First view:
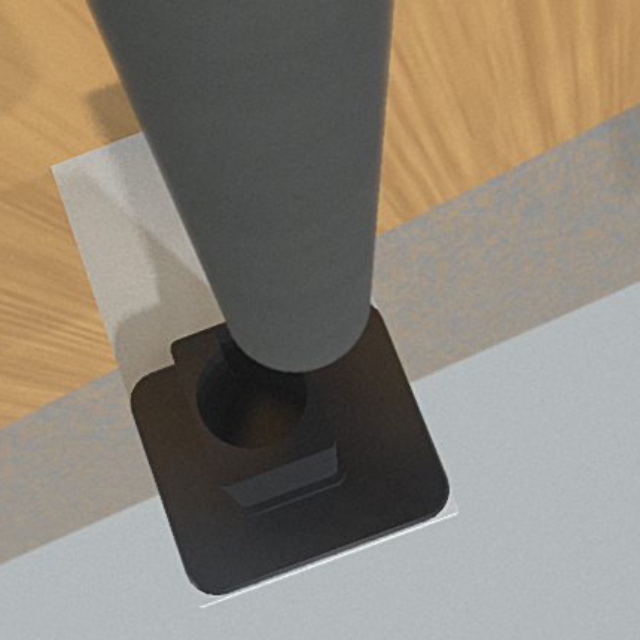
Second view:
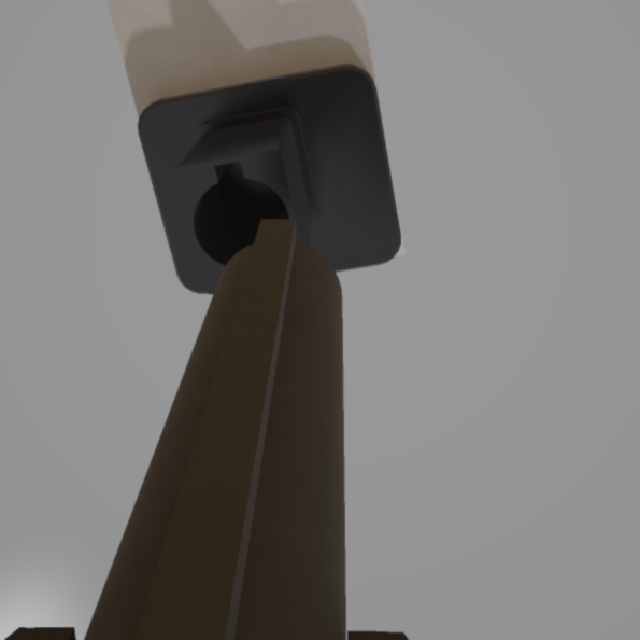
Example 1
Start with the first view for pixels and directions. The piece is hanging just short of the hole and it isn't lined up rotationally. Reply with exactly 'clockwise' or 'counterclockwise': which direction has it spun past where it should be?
clockwise

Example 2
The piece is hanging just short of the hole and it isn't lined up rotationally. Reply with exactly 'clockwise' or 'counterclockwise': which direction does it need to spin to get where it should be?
counterclockwise

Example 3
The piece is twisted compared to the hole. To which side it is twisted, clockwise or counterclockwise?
Clockwise

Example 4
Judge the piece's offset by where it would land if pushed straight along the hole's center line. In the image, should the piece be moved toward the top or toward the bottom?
Bottom

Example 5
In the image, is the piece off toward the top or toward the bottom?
Top

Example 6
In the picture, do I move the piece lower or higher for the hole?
Move it lower in the picture.

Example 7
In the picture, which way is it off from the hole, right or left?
right

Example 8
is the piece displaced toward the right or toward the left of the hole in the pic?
toward the right
